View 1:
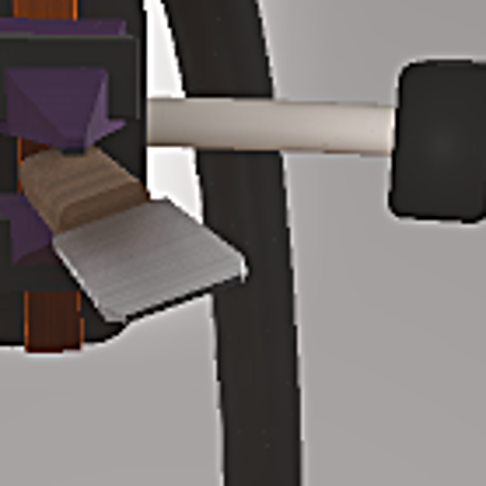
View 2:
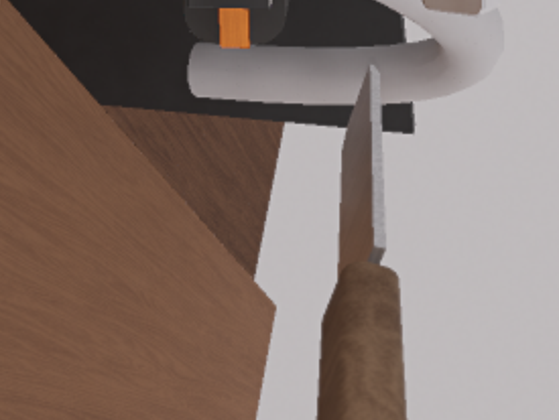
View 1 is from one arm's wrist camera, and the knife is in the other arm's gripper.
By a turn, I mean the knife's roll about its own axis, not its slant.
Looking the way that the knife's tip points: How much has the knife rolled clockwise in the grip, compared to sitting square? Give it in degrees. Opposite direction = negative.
+18
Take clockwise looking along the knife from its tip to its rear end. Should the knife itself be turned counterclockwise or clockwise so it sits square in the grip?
clockwise
